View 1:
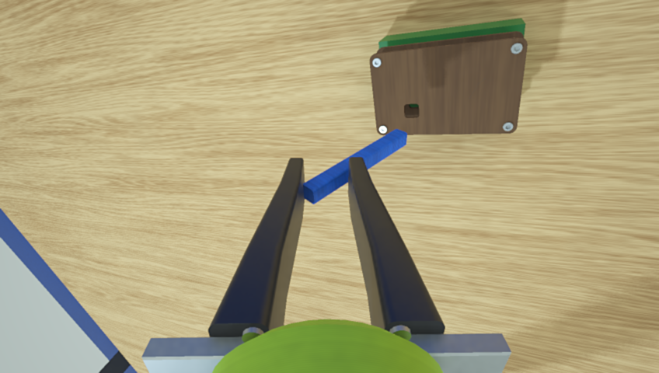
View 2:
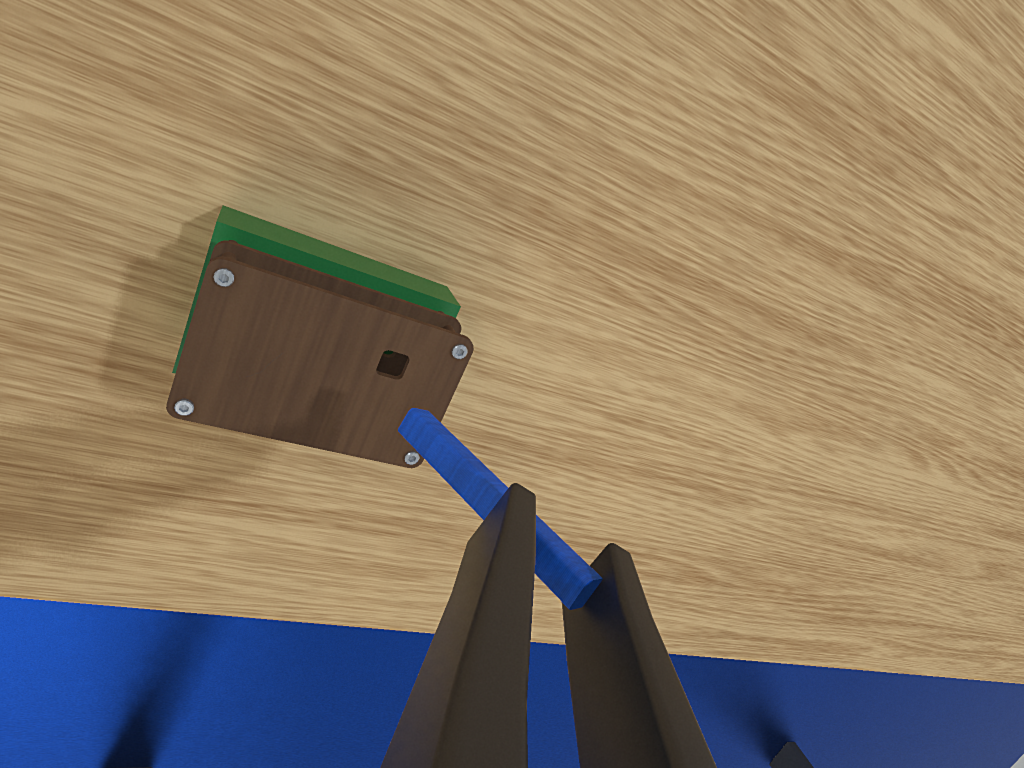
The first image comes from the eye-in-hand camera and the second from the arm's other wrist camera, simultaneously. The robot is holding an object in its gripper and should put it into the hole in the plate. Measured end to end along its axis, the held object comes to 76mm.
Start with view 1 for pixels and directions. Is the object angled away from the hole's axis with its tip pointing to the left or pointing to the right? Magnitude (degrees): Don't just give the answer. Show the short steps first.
Tip at [400, 137]
50 mm back along its center line: [344, 171]
If it were straight, that would be at [382, 178]
The difference has a component of 38.3 px to the left
At about 1.93 px/mm, that's 38.3 / 1.93 = 19.8 mm
Its back end leans asin(19.8 / 50) = 23° that way, so its tip points to the right
Answer: 23° right
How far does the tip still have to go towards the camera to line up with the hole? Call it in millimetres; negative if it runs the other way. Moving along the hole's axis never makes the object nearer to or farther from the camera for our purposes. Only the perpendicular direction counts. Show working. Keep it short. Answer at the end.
View 1: tip at [400, 137], hole at [411, 111]
View 2: tip at [413, 421], hole at [392, 365]
Let g be the gap along the axis, d the offset away from view 1's camera, and s the offset to the right in view 1
s ≈ 0.3 mm
In view 1 it looks 16.8 mm out along the axis: 0.37 g + 0.93 d = 16.8
In view 2 it looks 18.7 mm out along the axis: 0.45 g - 0.41 d - 0.8 s = 18.7
Solving: g = 43.0 mm, d = 1.0 mm
Answer: +1.0
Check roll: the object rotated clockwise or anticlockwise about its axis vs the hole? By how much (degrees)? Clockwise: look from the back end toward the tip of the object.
9° clockwise
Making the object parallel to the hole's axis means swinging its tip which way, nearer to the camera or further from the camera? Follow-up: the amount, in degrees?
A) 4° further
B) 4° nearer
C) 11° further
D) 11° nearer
C
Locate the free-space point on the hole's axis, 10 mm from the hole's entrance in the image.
[409, 116]
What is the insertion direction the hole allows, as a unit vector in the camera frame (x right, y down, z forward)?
[0.35, -0.53, 0.77]
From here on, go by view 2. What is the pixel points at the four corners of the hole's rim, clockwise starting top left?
[384, 348], [411, 356], [401, 381], [374, 373]
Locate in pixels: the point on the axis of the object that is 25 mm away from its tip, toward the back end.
[461, 469]
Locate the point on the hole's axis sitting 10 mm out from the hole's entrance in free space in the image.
[396, 376]
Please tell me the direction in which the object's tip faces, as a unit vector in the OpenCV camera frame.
[-0.64, -0.52, 0.56]
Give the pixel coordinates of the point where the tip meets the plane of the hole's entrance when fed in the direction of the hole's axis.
[393, 363]
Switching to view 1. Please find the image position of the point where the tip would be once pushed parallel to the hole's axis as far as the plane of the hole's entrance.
[411, 112]
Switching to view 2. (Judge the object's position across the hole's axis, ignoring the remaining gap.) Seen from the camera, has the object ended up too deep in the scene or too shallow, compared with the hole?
Too shallow
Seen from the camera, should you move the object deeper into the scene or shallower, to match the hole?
Deeper
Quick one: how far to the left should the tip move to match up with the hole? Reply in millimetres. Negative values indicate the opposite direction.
+0.5
